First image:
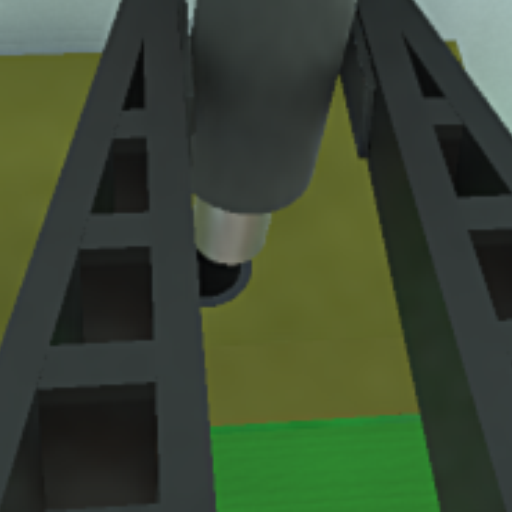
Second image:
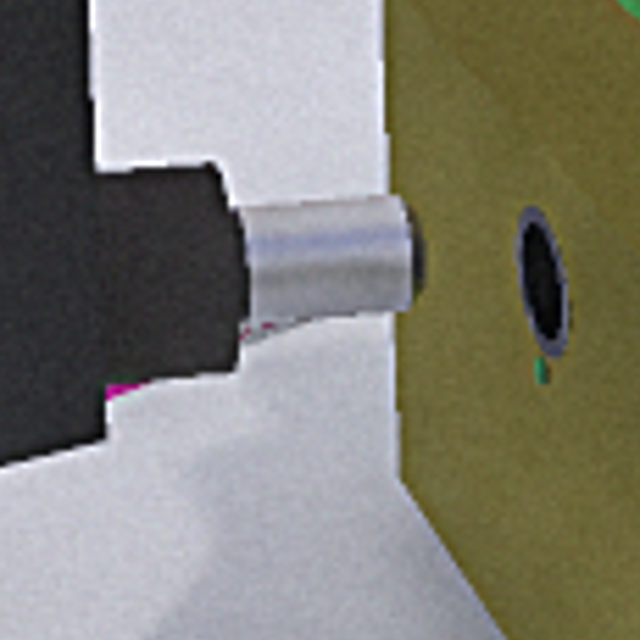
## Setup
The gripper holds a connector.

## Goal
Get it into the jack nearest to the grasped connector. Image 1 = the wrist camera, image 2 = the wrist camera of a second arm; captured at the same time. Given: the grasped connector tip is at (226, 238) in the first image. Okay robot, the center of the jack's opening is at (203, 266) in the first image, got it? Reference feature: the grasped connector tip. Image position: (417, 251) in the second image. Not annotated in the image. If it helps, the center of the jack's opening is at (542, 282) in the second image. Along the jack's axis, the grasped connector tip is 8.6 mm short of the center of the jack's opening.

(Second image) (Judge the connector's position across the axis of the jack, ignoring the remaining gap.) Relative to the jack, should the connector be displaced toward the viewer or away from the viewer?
Toward the viewer
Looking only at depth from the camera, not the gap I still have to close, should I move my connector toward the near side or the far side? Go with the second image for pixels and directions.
Toward the near side.
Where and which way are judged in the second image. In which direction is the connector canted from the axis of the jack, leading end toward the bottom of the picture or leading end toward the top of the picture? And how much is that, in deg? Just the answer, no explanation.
Down, 4°
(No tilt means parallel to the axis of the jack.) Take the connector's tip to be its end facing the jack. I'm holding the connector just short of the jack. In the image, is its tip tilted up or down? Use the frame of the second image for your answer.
Down
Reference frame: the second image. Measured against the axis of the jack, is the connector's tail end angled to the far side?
Yes
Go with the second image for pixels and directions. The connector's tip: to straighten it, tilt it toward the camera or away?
Away, by 4°.
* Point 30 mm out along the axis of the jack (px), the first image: (209, 82)
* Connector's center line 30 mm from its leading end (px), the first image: (265, 48)
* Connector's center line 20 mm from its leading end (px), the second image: (137, 275)
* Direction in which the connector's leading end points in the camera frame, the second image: [0.96, -0.09, 0.26]
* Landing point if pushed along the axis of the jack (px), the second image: (531, 232)
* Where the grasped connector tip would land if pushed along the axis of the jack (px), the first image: (224, 287)
